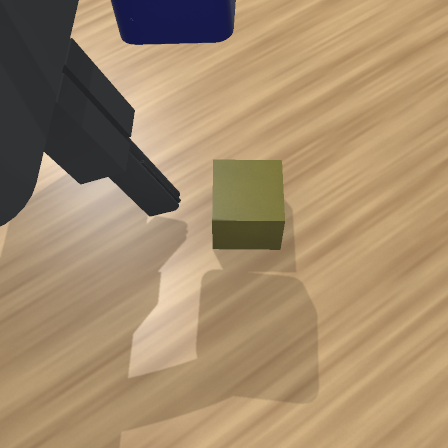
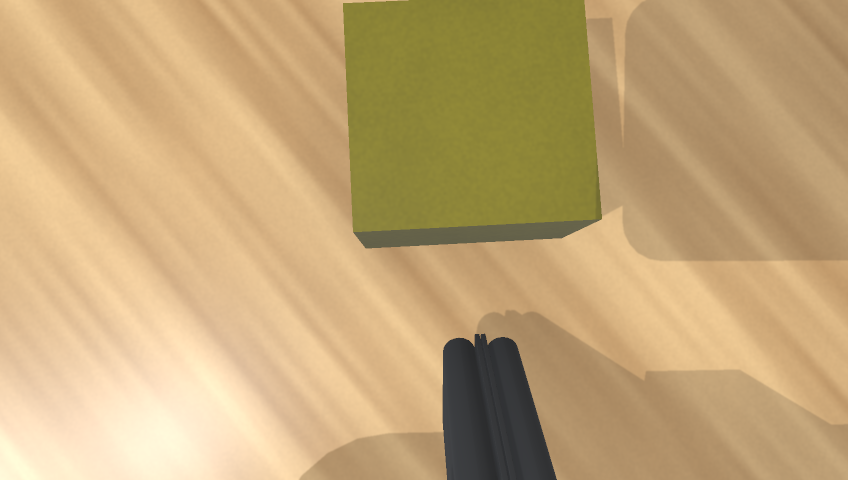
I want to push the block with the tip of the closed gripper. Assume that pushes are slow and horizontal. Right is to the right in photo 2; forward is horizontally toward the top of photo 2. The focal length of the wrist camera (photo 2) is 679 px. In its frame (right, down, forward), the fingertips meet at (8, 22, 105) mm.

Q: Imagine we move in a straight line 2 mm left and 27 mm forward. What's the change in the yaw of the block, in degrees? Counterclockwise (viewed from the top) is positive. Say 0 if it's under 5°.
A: 0

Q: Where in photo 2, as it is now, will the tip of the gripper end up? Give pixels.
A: (466, 208)

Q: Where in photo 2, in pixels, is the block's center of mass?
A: (463, 133)

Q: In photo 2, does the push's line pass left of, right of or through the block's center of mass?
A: Through it
